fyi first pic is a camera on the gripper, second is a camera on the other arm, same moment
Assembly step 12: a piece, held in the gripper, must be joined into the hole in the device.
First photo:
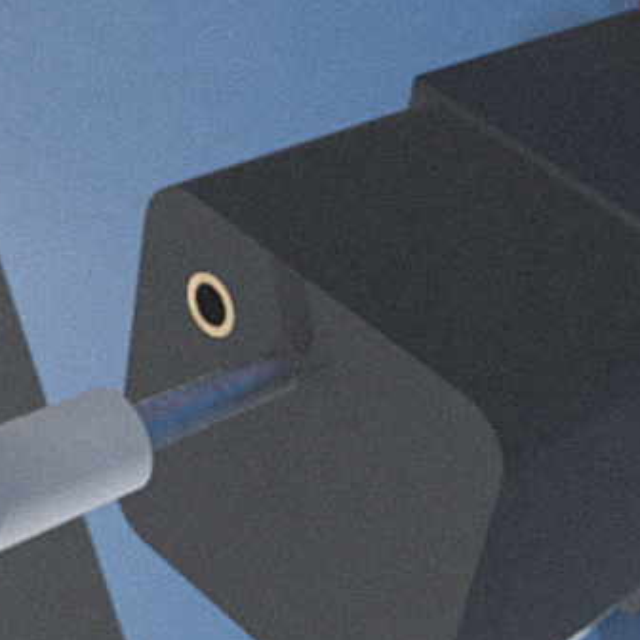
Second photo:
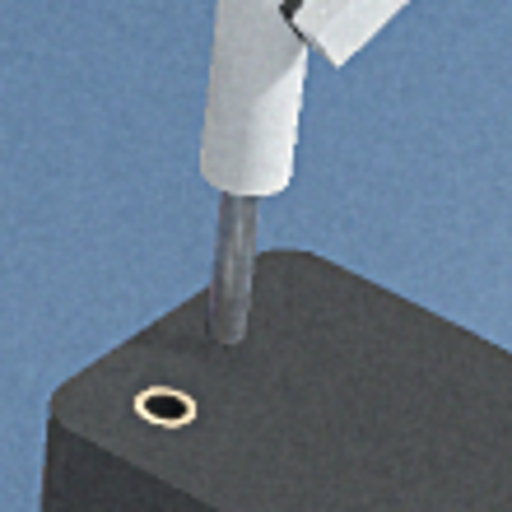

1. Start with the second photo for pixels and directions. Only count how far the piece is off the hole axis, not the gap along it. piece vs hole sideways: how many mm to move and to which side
4.8 mm, left

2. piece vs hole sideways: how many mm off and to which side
4.8 mm, right

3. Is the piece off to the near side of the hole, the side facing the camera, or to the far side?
far

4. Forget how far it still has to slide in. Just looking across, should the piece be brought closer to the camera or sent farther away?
closer
